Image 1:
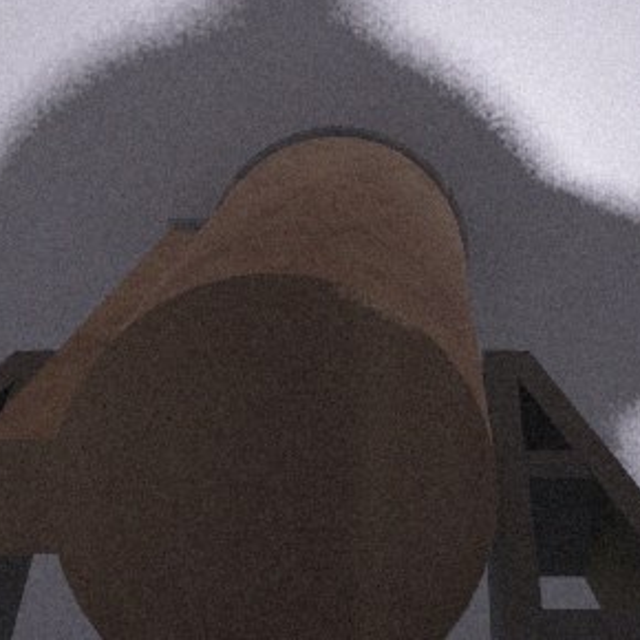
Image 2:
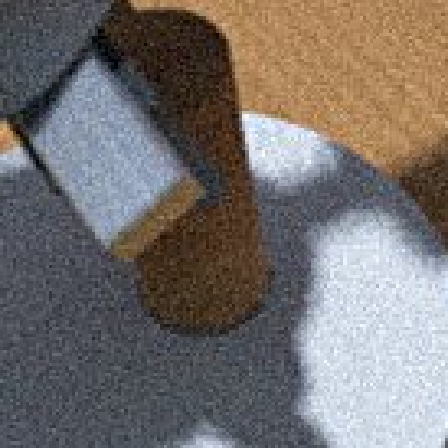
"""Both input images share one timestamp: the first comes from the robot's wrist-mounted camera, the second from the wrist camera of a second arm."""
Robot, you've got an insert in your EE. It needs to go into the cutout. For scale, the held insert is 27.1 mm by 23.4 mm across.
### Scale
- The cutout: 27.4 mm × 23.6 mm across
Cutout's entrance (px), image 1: (338, 257)
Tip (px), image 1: (336, 262)
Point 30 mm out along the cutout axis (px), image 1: (312, 345)
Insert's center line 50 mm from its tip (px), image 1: (284, 454)
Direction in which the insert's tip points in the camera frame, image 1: [0.00, -0.03, 1.00]
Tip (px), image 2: (204, 277)
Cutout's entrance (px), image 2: (206, 282)
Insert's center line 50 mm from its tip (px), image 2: (161, 90)
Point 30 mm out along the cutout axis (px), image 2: (182, 178)
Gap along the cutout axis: 2 mm
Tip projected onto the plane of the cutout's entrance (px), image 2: (205, 283)
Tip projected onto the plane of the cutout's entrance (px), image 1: (338, 258)
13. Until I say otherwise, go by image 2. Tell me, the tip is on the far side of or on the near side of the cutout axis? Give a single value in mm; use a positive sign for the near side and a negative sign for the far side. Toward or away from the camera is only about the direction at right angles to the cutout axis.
0
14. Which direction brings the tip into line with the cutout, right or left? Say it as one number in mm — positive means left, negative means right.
0
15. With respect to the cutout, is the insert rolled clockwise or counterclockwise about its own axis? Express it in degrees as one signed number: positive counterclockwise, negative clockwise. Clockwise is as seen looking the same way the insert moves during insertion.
0.0
